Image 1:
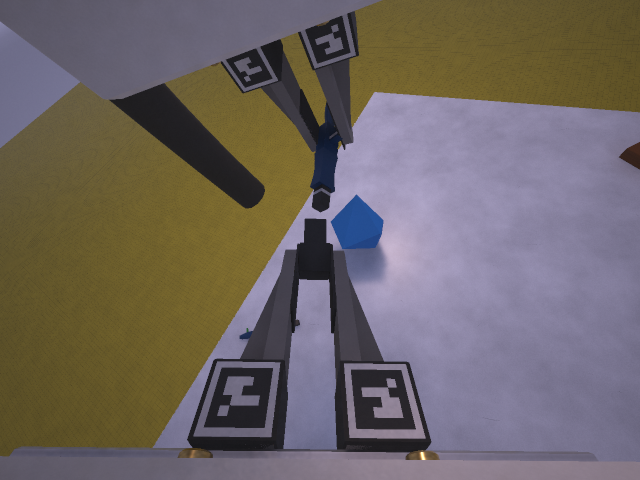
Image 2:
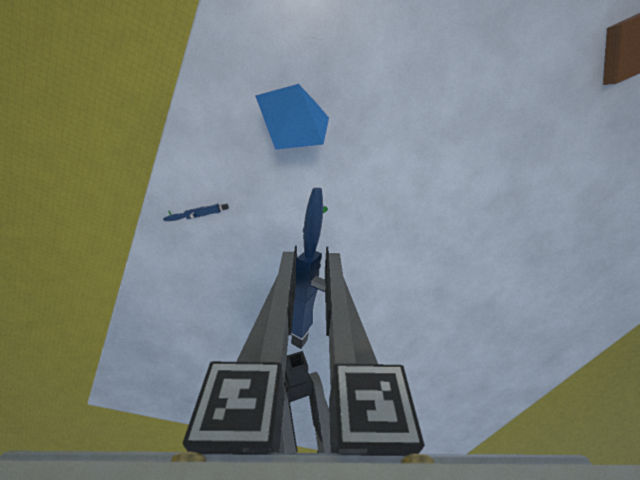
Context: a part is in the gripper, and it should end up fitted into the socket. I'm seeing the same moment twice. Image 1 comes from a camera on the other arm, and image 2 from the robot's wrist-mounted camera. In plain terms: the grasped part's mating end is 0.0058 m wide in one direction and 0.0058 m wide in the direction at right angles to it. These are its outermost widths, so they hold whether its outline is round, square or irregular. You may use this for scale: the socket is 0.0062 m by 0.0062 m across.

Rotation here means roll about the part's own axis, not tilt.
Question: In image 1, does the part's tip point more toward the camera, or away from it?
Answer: Toward
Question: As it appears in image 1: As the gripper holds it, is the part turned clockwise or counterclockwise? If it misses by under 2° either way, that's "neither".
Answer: Counterclockwise
